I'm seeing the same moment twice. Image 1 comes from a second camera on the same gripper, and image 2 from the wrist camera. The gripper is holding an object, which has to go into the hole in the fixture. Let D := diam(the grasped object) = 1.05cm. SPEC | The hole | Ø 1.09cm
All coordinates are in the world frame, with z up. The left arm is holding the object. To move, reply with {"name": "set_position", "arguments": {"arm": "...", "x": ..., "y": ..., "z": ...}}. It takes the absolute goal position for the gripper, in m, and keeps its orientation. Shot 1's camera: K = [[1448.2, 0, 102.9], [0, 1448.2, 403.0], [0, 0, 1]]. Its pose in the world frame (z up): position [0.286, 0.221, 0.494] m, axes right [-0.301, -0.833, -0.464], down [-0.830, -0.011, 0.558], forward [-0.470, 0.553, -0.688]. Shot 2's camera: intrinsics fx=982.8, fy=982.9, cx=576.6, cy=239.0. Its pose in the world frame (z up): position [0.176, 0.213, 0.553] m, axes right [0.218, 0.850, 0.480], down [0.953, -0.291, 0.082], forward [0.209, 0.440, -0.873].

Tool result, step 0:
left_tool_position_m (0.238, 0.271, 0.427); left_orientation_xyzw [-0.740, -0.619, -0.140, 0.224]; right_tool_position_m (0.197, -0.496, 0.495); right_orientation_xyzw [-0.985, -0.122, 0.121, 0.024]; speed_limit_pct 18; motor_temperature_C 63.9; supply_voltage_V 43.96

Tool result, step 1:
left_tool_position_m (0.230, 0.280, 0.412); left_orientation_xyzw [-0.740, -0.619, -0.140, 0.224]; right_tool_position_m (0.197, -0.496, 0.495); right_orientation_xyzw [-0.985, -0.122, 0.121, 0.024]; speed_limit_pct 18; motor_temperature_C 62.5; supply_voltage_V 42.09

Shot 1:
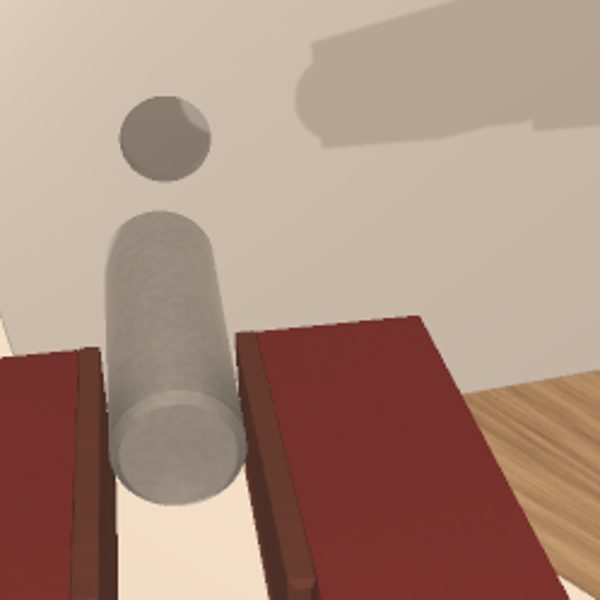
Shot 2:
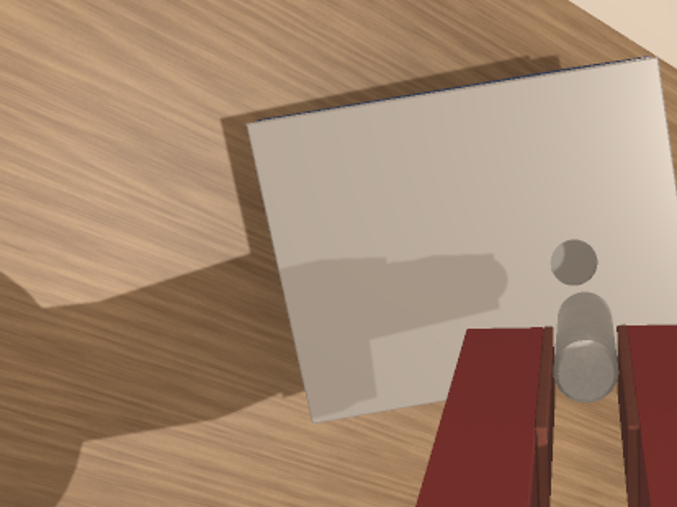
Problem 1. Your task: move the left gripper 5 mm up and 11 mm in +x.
{"name": "set_position", "arguments": {"arm": "left", "x": 0.241, "y": 0.280, "z": 0.417}}

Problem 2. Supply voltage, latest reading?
42.09 V

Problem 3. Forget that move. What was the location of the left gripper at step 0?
(0.238, 0.271, 0.427)

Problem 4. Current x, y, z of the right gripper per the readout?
(0.197, -0.496, 0.495)

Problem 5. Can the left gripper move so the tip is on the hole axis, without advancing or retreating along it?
{"name": "set_position", "arguments": {"arm": "left", "x": 0.227, "y": 0.281, "z": 0.412}}
